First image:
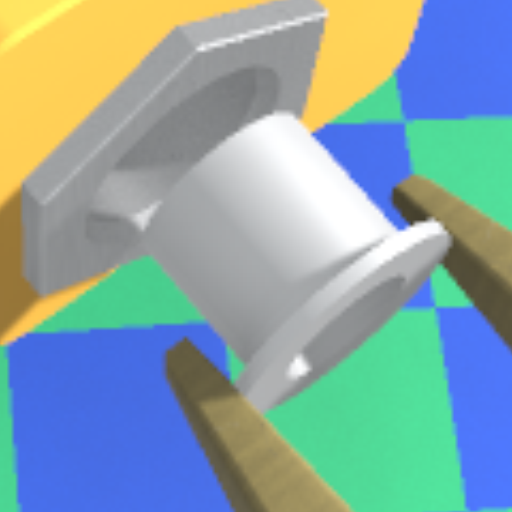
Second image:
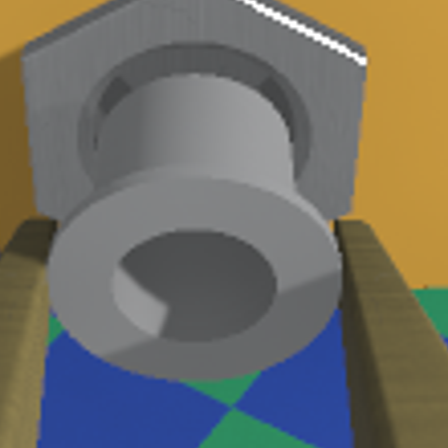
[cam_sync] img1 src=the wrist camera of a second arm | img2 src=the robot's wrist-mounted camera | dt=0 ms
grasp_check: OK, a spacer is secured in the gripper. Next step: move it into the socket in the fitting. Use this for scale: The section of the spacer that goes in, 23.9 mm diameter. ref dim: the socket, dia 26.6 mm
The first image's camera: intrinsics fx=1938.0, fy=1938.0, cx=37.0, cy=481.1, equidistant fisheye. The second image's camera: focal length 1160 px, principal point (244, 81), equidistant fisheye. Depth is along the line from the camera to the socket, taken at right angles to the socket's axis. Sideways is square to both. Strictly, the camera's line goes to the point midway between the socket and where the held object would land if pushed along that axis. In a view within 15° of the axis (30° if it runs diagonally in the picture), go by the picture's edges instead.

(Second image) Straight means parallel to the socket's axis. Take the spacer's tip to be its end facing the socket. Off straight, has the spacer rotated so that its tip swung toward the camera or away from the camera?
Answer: Toward the camera
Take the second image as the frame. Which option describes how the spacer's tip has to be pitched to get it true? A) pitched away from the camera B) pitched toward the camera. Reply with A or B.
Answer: A
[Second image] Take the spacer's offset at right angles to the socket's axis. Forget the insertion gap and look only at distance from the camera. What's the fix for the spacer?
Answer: Move it away from the camera.
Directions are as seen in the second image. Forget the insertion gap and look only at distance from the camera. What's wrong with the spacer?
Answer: Too close to the camera.
